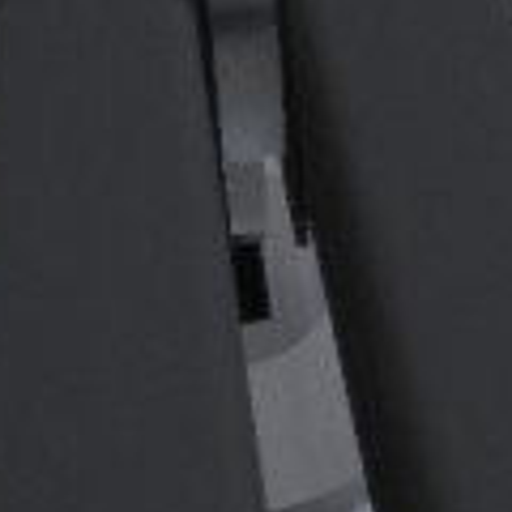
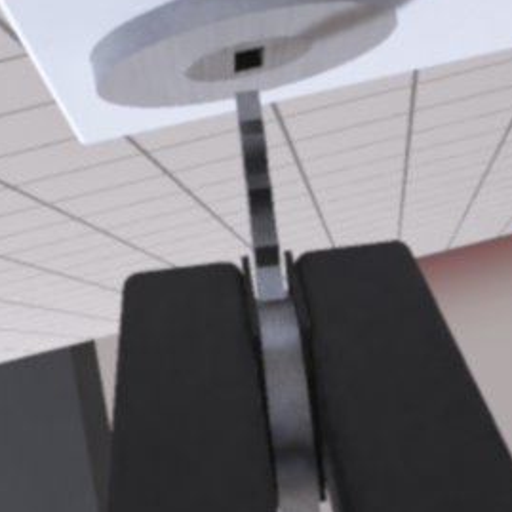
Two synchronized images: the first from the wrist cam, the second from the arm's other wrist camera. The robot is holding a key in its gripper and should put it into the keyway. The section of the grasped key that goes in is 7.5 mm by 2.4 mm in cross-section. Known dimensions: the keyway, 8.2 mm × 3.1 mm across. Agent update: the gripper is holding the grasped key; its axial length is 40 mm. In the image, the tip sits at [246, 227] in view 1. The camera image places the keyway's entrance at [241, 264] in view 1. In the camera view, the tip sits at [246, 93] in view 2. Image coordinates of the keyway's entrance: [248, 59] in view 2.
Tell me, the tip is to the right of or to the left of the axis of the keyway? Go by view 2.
left
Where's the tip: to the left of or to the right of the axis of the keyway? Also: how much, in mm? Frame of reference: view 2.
1.0 mm left
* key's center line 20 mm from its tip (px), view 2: [271, 295]
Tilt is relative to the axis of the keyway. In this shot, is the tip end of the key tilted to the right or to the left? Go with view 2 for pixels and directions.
It's tilted to the right.
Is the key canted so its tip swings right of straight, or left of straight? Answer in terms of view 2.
Right
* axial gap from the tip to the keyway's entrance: 3.2 mm
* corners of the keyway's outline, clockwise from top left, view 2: [233, 52], [264, 45], [262, 66], [233, 73]
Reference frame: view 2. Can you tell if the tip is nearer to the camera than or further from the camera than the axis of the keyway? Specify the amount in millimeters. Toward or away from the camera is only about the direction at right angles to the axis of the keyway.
0.7 mm further
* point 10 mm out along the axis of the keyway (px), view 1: [219, 191]
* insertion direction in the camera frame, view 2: [-0.23, -0.91, 0.34]
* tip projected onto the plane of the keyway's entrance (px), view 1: [252, 250]
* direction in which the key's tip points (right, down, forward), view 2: [-0.12, -0.93, 0.34]
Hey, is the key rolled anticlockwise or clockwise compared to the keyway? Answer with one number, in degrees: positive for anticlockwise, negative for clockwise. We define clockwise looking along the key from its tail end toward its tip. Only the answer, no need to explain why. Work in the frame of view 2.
0
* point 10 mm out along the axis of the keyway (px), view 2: [271, 154]
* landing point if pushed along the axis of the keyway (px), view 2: [239, 63]
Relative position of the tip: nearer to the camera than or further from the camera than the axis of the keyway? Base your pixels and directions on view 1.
further
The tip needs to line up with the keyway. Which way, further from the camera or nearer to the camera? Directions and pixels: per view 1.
nearer
